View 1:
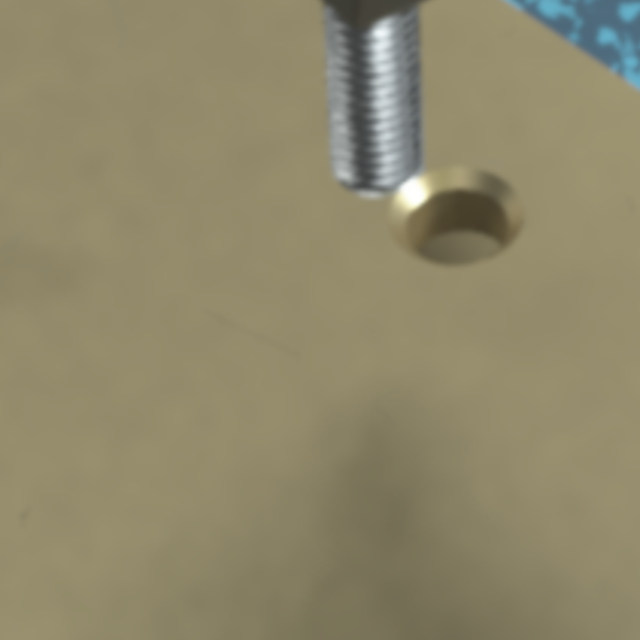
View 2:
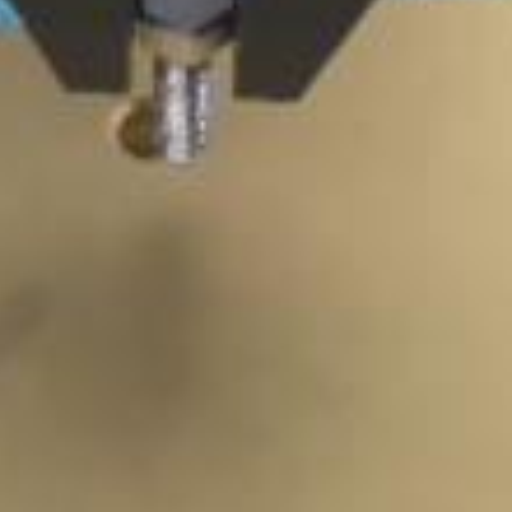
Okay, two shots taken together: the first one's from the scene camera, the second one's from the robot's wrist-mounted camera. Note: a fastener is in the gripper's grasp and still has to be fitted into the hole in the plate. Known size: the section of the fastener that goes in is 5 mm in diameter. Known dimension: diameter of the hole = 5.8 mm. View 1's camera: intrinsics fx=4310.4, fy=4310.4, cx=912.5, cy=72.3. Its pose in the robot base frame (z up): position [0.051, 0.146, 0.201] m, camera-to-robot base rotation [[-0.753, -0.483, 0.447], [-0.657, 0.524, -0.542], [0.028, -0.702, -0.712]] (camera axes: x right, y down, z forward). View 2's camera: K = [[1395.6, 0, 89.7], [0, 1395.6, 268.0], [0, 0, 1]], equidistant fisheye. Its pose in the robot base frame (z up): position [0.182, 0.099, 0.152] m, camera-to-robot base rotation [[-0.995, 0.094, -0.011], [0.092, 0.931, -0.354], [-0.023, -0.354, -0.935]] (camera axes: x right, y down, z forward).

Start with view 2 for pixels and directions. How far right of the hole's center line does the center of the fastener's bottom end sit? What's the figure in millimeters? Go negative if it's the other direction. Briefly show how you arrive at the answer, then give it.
Lower end at (180,143), hole at (145,129)
Gap along the axis ≈ 11.3 mm
Pushed straight in, it lands at (176,192)
Its miss has a component of 34.3 px right
Scale that way ≈ 9.87 px/mm
Offset = 34.3 / 9.87 = 3.5 mm
=> 3.5
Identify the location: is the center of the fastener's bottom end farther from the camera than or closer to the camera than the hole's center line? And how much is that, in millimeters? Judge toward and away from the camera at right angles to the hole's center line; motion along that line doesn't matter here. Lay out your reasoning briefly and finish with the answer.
View 2: lower end at (180,143), hole at (145,129)
View 1: lower end at (377,168), hole at (456,216)
Let g be the gap along the axis, d the offset away from view 2's camera, and s the offset to the right in view 2
s ≈ 3.5 mm
In view 2 it looks -1.2 mm out along the axis: 0.44 g + 0.9 d - 0.02 s = -1.2
In view 1 it looks 2.8 mm out along the axis: 0.68 g + 0.39 d - 0.62 s = 2.8
Solving: g = 11.2 mm, d = -6.7 mm
=> Closer, 6.7 mm
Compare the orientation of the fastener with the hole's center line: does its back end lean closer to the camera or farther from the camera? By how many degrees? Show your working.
If it were straight, the fastener would be seen about 26° from end-on
It's seen about 29° from end-on
Its back end leans 29 - 26 = 3° farther from the camera, so its lower end points closer to the camera
=> Farther, 3°
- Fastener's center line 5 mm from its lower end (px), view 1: (375,99)
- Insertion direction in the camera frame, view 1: [-0.03, 0.70, 0.71]
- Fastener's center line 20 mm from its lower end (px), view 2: (185,24)
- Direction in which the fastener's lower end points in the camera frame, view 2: [0.04, 0.40, 0.92]
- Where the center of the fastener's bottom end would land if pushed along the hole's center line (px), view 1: (390,310)
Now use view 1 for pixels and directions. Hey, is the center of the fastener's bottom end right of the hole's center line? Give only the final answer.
No
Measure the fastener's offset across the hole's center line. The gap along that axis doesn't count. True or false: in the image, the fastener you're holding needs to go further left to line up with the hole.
False
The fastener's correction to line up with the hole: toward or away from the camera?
Away
